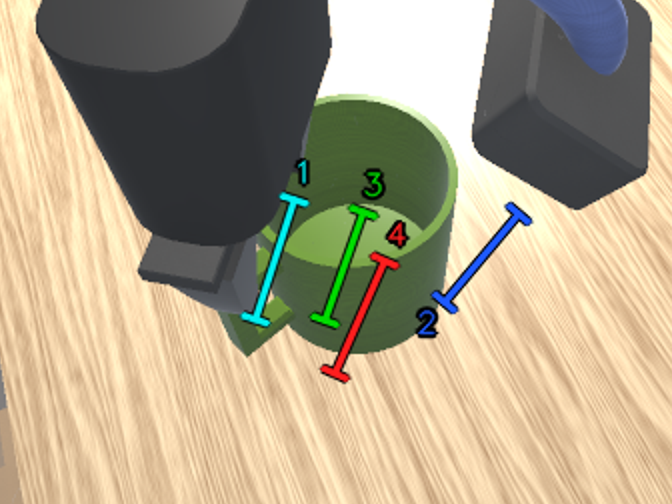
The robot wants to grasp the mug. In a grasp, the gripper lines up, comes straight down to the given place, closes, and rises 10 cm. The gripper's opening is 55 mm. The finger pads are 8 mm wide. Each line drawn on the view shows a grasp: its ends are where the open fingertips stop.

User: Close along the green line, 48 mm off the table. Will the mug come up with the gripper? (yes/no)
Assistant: yes
